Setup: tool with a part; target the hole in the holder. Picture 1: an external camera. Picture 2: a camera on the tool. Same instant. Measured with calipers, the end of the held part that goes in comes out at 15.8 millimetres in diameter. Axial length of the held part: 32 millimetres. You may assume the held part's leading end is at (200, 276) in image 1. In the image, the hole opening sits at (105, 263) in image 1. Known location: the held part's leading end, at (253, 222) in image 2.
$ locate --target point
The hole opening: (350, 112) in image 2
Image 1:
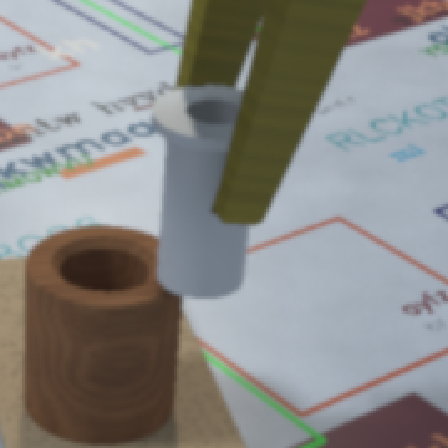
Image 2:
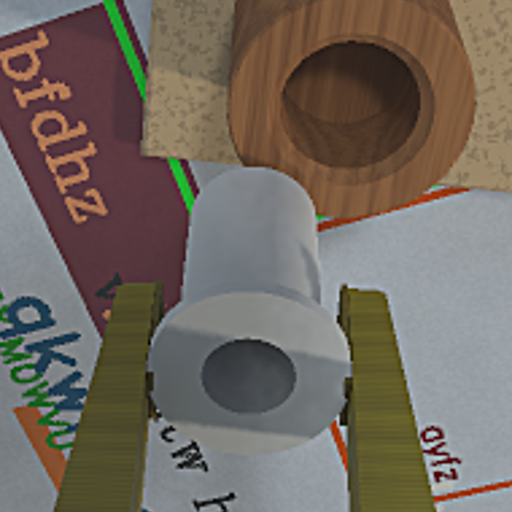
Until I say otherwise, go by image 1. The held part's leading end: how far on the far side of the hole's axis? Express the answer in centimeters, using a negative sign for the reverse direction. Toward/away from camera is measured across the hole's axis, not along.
-0.55

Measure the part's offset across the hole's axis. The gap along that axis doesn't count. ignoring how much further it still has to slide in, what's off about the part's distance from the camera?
it's too close

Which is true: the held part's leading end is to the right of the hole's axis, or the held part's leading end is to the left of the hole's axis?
Right

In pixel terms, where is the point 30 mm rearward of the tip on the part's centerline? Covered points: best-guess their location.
(213, 122)

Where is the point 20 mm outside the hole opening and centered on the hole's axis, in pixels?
(109, 165)

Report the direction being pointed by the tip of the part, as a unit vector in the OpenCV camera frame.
[-0.02, 0.78, 0.62]

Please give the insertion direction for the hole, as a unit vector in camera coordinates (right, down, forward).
[-0.02, 0.78, 0.62]

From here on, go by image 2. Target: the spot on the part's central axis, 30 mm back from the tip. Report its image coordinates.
(248, 365)

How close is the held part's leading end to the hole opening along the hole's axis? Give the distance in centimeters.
0.18 cm

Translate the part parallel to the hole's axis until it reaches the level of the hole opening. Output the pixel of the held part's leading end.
(253, 215)

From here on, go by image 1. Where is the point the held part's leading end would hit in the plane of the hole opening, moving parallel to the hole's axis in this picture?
(199, 284)
